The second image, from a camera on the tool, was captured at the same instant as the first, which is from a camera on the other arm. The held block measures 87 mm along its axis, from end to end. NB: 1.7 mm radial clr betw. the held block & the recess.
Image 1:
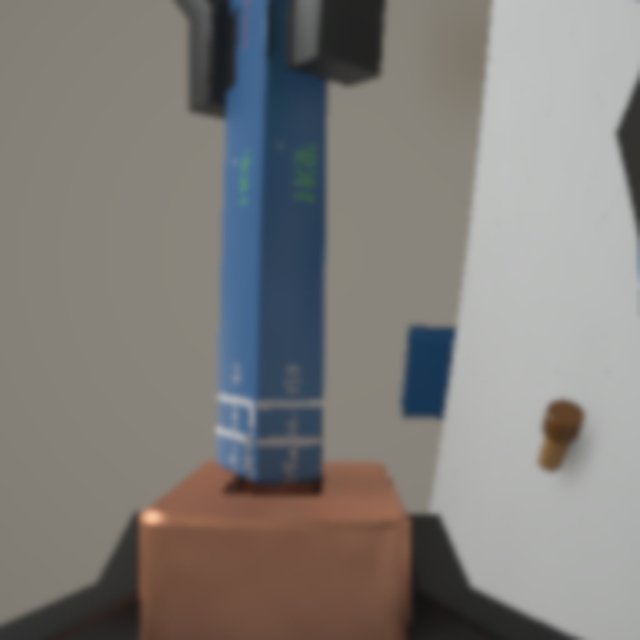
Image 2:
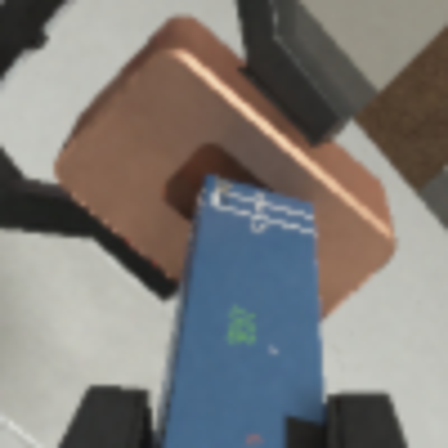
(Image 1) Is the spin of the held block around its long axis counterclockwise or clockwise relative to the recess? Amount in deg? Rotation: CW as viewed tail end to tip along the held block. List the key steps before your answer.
Across its tip, its midline runs from x=239, y=476 to x=294, y=474
Matched to the recess, that would run from x=238, y=474 to x=296, y=476
So it's rolled about 26° counterclockwise
=> counterclockwise, 26 degrees

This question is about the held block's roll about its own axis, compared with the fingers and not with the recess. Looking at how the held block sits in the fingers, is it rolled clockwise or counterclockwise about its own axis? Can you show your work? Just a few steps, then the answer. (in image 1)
Across its tip, its midline runs from x=239, y=476 to x=294, y=474
Square in the fingers, that would run from x=243, y=477 to x=290, y=473
So it's rolled about 16° clockwise
=> clockwise

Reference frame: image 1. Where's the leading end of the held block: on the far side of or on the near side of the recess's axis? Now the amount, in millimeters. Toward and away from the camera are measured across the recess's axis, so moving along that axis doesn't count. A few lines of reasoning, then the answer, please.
Image 1: tip at x=267, y=475, recess at x=276, y=483
Image 2: tip at x=251, y=214, recess at x=231, y=207
Let g be the gap along the axis, d the offset away from image 1's camera, and s the offset to the right in image 1
s ≈ -1.3 mm
In image 1 it looks 1.1 mm out along the axis: 0.99 g + 0.16 d = 1.1
In image 2 it looks 3.4 mm across the axis (right is positive): 0.85 d - 0.52 s = 3.4
Solving: g = 0.6 mm, d = 3.2 mm
=> far side, 3.2 mm

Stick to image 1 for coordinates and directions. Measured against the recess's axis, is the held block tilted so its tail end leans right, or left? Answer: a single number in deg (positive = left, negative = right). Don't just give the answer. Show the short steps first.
Tip at x=267, y=475
50 mm back along its center line: x=273, y=139
If it were straight, that would be at x=273, y=139
The difference has a component of 0.1 px right
At about 6.62 px/mm, that's 0.1 / 6.62 = 0.0 mm
Its tail end leans asin(0.0 / 50) = 0° that way
=> 0

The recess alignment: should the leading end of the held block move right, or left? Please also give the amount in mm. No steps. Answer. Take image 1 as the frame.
right, 1.3 mm
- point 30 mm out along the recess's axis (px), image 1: x=279, y=273
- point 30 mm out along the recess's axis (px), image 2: x=221, y=300
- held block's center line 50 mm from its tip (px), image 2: x=240, y=393
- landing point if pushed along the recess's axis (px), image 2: x=252, y=212
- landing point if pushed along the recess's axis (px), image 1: x=267, y=479
